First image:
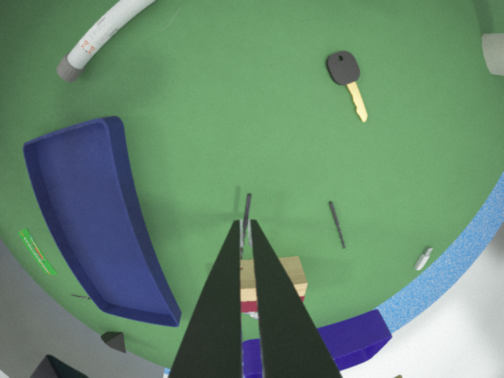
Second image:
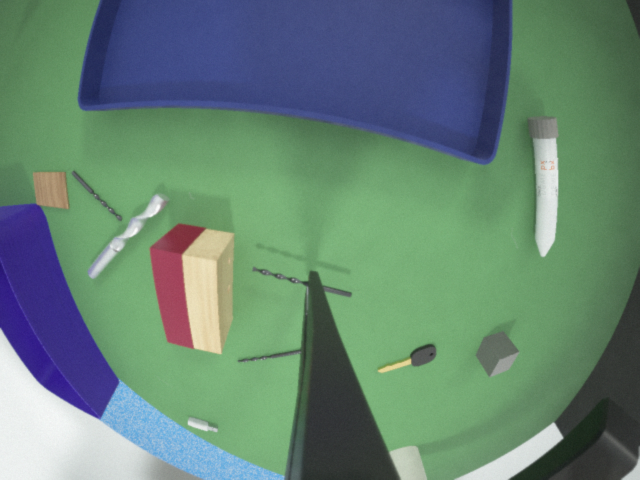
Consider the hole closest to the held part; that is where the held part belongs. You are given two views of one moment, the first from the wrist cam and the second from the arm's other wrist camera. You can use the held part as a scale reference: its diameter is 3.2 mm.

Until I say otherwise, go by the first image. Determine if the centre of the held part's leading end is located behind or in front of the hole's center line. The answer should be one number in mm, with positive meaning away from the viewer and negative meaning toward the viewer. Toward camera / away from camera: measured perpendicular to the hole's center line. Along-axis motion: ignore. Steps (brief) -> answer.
The first image: leading end at (240, 258), hole at (240, 268)
The second image: leading end at (252, 268), hole at (228, 261)
Let g be the gap along the axis, d the offset away from the first image's camera, and s the offset to the right in the first image
s ≈ 0.1 mm
In the first image it looks 7.6 mm out along the axis: 0.69 g + 0.73 d = 7.6
In the second image it looks 13.1 mm out along the axis: 0.98 g + 0.18 d + 0.12 s = 13.1
Solving: g = 13.8 mm, d = -2.7 mm
=> -2.7
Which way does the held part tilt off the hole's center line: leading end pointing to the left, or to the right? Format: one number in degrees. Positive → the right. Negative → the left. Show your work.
Leading end at (240, 258)
50 mm back along its center line: (248, 202)
If it were straight, that would be at (236, 202)
The difference has a component of 11.7 px to the right
At about 1.54 px/mm, that's 11.7 / 1.54 = 7.6 mm
Its rear end leans asin(7.6 / 50) = 9° that way, so its leading end points to the left
=> -9
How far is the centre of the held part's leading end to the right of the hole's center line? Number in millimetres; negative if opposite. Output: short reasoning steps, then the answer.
Leading end at (240, 258), hole at (240, 268)
Gap along the axis ≈ 13.9 mm
Pushed straight in, it lands at (241, 270)
Its miss has a component of 0.2 px to the right
Scale that way ≈ 1.21 px/mm
Offset = 0.2 / 1.21 = 0.2 mm
=> 0.2
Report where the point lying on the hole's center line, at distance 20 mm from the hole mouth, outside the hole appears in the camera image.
(239, 250)
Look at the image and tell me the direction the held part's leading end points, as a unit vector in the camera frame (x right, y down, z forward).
[-0.13, 0.92, 0.37]
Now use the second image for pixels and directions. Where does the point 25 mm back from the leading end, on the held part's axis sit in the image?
(297, 281)
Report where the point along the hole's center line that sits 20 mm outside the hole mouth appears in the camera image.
(264, 267)
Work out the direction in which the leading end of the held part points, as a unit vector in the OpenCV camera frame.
[-0.94, -0.29, -0.17]
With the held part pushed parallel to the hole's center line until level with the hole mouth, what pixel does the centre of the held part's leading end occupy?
(227, 264)
